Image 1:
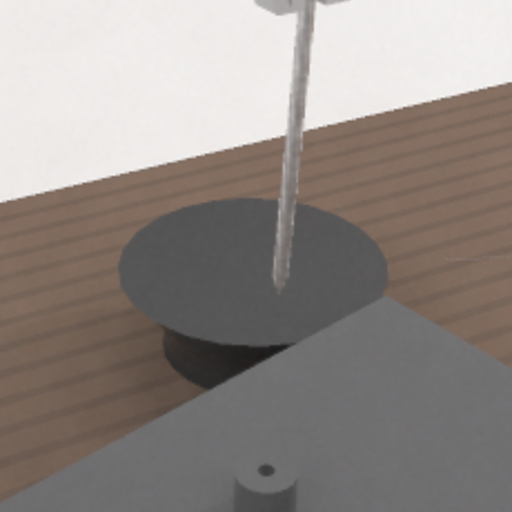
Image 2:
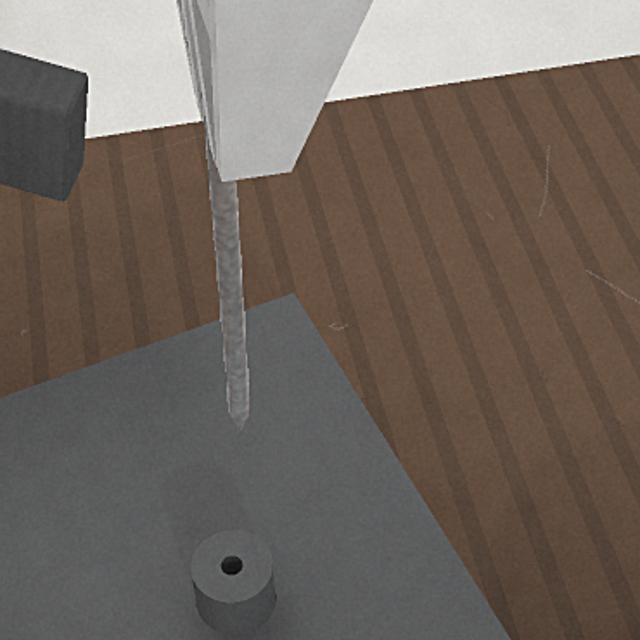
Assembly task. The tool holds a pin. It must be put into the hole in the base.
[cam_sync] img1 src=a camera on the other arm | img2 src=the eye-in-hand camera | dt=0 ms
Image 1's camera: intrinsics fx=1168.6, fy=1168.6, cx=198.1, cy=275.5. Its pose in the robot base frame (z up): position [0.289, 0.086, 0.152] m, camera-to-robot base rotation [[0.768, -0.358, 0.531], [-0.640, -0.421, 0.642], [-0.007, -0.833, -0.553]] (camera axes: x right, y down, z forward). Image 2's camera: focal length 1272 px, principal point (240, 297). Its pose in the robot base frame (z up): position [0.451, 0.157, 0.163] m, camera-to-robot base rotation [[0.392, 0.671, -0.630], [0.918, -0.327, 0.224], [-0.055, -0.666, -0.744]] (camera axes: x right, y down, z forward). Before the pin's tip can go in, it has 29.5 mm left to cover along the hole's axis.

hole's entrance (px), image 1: (266, 470)
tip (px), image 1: (278, 294)
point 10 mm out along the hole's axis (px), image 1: (267, 418)
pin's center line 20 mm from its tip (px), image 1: (291, 163)
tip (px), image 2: (240, 428)
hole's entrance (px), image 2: (231, 565)
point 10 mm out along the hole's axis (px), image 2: (226, 519)
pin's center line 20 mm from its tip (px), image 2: (231, 302)
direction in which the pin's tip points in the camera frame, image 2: [0.04, 0.62, 0.78]
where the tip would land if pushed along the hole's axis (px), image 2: (254, 579)
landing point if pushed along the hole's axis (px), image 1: (272, 456)
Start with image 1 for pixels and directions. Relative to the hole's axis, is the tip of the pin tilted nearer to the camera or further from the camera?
nearer
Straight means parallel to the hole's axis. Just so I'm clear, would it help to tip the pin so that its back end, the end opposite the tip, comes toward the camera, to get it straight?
Yes
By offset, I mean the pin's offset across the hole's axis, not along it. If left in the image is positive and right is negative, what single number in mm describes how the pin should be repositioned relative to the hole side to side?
+0.8 mm
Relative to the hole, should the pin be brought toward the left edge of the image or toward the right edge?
It should be brought toward the left edge.
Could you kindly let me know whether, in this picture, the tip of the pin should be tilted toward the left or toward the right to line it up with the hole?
The tip should be tilted toward the right.
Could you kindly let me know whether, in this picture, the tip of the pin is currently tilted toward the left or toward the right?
The tip is tilted toward the left.
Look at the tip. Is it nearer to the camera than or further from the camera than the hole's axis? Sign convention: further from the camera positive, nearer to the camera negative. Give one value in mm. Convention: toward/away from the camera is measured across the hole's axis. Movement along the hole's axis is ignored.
3.2
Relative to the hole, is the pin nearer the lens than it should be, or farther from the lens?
Farther
